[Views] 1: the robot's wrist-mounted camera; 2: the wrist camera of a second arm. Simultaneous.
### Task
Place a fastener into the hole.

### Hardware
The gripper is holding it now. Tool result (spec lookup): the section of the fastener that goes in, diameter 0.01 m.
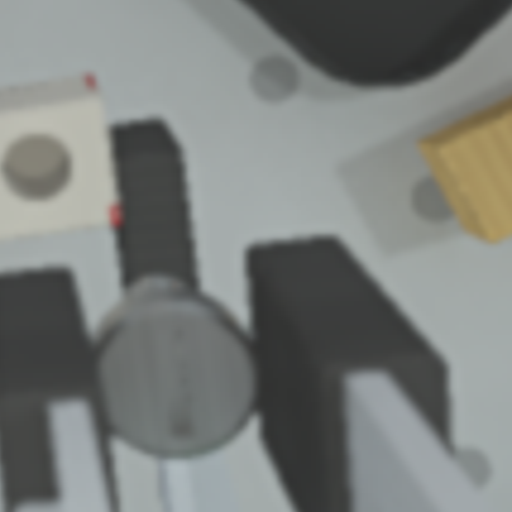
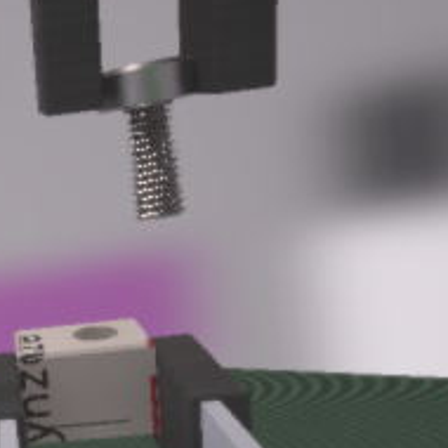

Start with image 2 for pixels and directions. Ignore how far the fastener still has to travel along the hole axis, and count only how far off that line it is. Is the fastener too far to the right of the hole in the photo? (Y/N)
Y
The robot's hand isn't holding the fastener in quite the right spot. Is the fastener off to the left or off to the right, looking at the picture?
It's off to the right.
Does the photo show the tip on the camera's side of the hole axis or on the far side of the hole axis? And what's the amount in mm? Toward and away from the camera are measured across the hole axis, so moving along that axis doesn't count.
12.5 mm to the camera's side
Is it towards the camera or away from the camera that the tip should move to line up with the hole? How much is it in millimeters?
12.5 mm away
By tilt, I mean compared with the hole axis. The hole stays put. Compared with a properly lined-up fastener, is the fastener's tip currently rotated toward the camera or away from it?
The tip is rotated 3° toward the camera.
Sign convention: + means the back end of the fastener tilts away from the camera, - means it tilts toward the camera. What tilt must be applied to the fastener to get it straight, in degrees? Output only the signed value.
-3
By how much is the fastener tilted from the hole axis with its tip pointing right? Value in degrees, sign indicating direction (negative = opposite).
3
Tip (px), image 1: (157, 310)
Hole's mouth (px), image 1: (36, 167)
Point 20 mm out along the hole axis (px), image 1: (41, 201)
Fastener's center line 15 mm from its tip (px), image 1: (165, 344)
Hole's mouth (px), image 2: (95, 333)
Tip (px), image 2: (160, 215)
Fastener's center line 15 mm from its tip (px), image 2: (151, 141)
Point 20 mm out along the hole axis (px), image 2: (88, 250)
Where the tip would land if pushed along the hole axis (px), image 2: (167, 347)
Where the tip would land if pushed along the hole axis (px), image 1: (135, 248)
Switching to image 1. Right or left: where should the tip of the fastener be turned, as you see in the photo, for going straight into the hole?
left
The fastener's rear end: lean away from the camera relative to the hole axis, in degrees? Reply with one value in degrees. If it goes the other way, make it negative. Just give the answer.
-4
